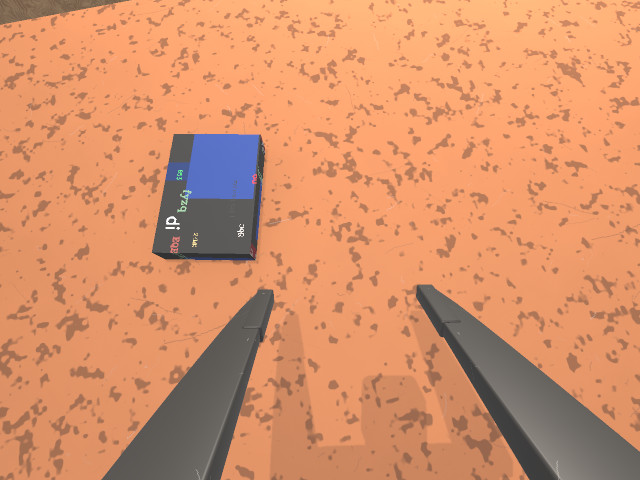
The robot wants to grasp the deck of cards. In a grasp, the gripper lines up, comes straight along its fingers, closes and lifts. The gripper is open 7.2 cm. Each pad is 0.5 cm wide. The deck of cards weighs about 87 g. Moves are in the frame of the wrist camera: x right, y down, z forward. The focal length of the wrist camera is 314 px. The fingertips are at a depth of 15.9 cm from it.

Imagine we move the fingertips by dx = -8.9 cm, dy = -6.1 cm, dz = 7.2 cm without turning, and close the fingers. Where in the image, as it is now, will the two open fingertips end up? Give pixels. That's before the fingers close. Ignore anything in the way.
(167, 195) and (265, 192)

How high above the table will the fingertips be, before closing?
0.7 cm

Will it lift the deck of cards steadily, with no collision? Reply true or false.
true
